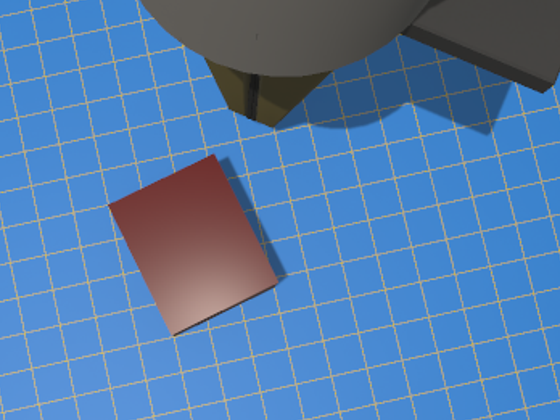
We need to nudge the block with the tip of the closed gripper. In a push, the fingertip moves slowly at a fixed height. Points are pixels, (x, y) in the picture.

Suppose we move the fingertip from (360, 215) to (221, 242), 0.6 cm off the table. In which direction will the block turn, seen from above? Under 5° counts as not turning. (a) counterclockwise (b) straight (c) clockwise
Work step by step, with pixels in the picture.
In the picture, it goes mostly left.
The center of mass is at (194, 247).
The push's line passes through the center of mass.
Pushing left, through the center of mass, slides it with almost no turn.
Answer: b
